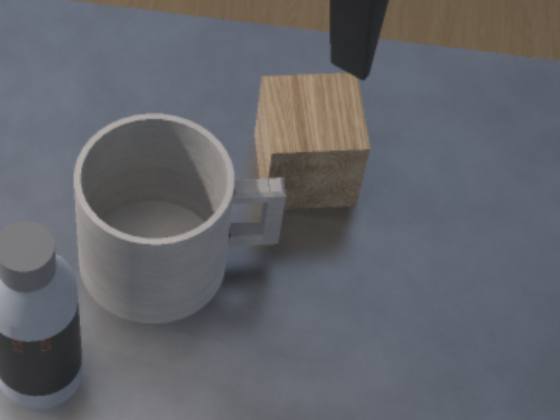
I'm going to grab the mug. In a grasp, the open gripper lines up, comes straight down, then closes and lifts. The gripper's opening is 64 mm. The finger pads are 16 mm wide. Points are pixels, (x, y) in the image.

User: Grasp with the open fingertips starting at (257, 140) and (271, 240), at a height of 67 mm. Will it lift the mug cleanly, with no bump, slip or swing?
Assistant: No
